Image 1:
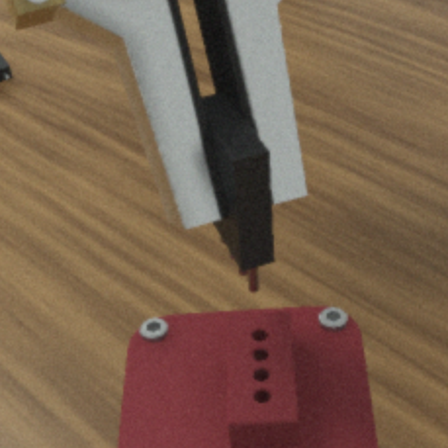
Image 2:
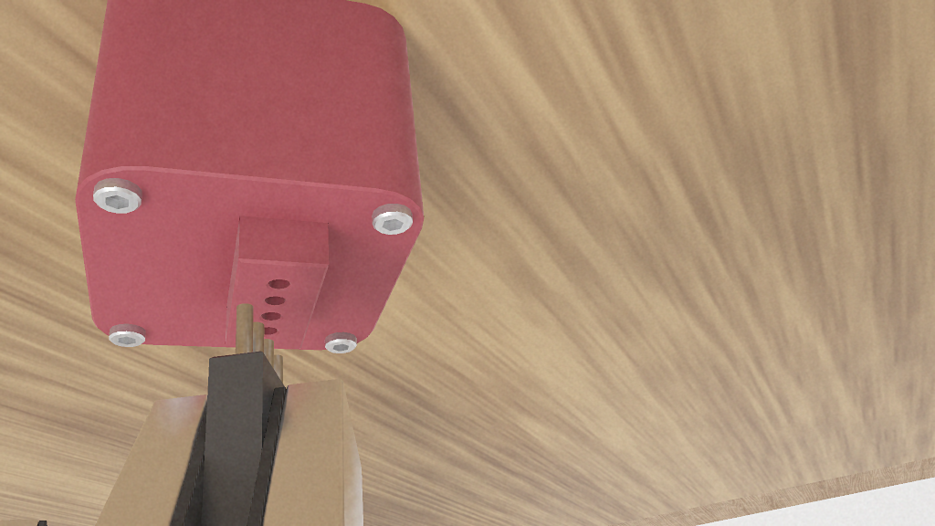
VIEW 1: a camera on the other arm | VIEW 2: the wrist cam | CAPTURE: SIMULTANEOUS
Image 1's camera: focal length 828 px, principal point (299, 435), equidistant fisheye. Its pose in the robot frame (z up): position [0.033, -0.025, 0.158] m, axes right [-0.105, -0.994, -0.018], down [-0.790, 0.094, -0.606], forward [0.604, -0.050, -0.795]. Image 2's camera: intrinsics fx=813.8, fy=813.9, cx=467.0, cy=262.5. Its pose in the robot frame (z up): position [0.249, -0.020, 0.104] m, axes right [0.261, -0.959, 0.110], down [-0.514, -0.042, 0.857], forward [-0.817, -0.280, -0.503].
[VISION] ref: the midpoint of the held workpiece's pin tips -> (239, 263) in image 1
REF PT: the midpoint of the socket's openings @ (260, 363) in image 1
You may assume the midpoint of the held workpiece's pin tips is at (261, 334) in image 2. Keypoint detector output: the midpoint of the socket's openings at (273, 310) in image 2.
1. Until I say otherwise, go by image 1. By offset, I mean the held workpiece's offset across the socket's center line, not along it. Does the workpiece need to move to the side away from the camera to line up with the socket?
No
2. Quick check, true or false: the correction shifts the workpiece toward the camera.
True
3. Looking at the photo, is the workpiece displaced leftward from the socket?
Yes
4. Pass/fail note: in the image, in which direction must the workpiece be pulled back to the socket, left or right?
Right
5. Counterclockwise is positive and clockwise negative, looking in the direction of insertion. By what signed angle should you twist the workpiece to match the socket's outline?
-20°
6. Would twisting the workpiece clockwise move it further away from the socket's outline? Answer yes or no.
No
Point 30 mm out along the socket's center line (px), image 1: (251, 236)
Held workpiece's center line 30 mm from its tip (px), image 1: (228, 127)
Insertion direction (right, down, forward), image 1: [0.02, 0.61, 0.80]
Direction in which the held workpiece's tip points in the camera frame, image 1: [0.01, 0.61, 0.80]
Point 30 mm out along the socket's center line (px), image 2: (270, 508)
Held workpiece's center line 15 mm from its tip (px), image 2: (259, 446)
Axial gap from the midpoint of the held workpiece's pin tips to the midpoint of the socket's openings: 11.6 mm
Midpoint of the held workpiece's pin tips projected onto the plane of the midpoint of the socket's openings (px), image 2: (262, 257)
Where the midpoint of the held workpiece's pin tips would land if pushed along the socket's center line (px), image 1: (243, 308)
